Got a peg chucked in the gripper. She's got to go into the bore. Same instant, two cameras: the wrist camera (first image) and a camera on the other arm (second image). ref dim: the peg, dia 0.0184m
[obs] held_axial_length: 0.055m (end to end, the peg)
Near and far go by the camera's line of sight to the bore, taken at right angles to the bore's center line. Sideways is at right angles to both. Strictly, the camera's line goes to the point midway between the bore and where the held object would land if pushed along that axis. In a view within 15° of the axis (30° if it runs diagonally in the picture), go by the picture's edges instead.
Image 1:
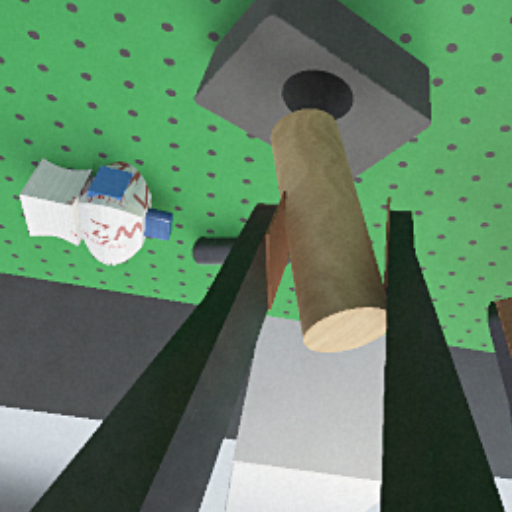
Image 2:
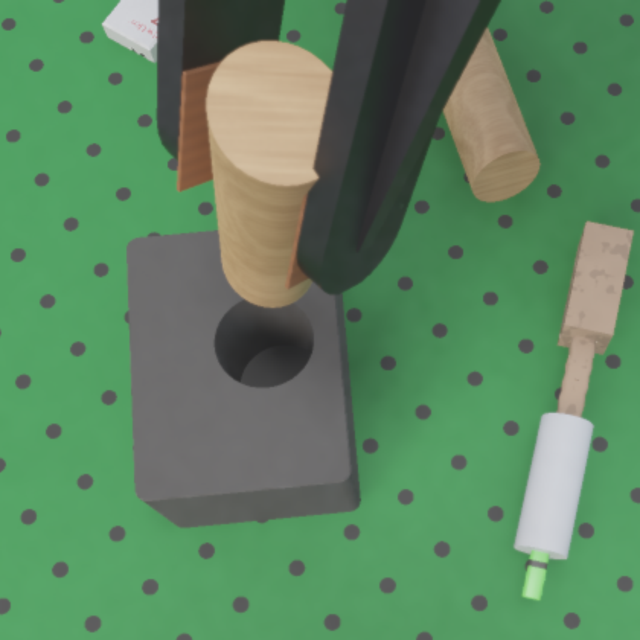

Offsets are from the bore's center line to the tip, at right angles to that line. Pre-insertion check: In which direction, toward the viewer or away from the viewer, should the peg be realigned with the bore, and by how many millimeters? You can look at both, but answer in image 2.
Toward the viewer, 3.3 mm

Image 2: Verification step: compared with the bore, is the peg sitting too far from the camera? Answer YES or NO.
YES

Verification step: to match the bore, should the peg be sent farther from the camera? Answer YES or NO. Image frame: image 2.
NO

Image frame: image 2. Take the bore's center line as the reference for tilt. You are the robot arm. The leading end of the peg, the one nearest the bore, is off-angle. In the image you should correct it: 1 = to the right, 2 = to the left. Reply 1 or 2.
1

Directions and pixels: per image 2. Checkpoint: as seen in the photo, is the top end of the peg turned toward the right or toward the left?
right

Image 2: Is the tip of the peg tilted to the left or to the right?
The tip is tilted to the left.

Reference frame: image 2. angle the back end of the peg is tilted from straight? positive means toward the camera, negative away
+16°

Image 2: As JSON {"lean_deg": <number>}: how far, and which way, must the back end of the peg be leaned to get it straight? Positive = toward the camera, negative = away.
{"lean_deg": -16}

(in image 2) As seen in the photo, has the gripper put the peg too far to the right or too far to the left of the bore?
It has put it too far to the right.
